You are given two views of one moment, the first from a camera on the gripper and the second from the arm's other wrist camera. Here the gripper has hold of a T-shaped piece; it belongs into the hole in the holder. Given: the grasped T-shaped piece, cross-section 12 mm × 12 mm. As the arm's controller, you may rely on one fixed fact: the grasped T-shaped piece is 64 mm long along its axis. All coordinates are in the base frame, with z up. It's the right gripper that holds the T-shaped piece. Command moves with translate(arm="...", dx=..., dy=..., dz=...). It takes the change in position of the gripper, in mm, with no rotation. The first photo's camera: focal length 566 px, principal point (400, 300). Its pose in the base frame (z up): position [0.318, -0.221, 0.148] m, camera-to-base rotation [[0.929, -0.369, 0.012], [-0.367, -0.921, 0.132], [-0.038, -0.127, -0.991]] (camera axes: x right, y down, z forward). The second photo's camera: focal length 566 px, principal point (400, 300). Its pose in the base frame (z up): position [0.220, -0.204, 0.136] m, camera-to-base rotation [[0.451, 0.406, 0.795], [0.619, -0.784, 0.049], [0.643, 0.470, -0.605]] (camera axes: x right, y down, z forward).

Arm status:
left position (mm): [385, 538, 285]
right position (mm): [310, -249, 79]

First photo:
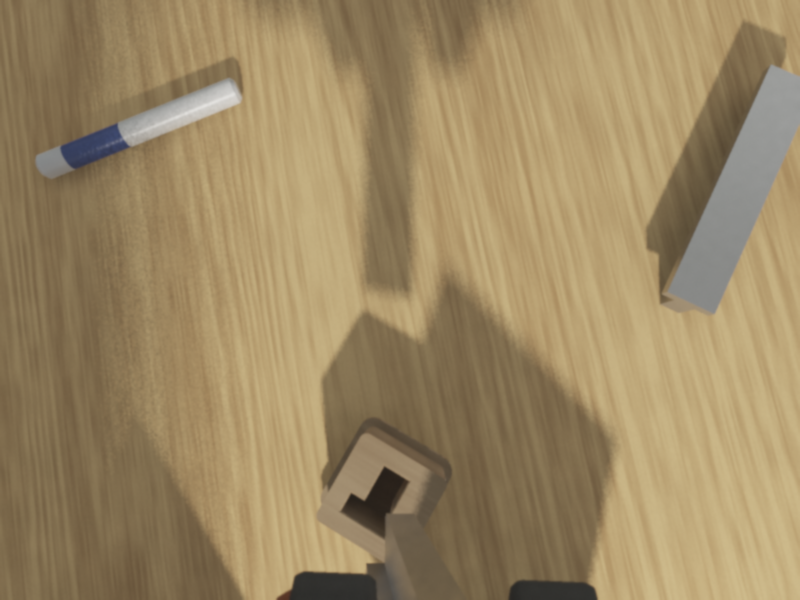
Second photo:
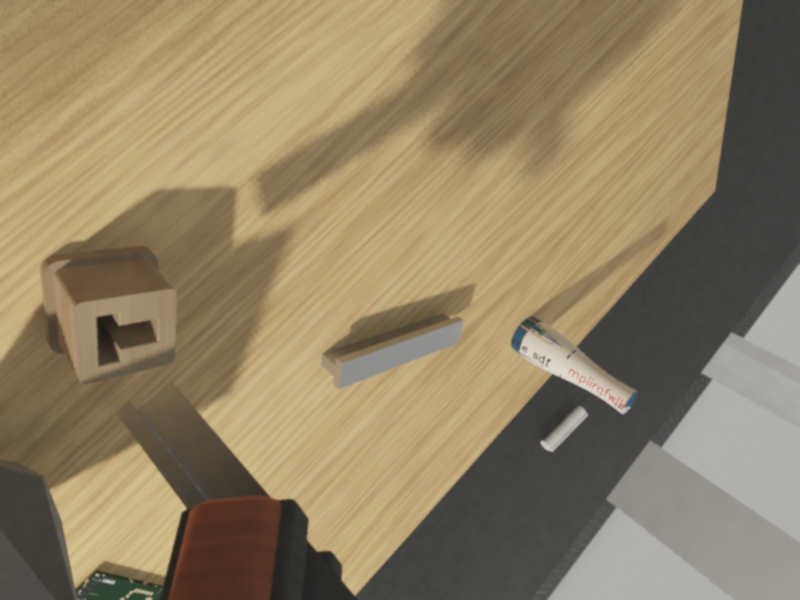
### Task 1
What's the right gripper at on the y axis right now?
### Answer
-249 mm
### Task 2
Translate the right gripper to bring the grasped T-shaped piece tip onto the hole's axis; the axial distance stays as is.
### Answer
translate(arm="right", dx=-3, dy=6, dz=0)
